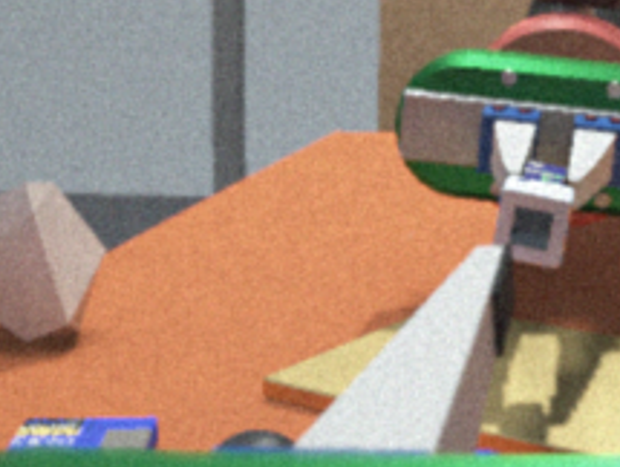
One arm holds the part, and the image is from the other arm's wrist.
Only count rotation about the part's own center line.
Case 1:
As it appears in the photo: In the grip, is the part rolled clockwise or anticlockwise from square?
Clockwise

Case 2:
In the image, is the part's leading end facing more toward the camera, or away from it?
Toward
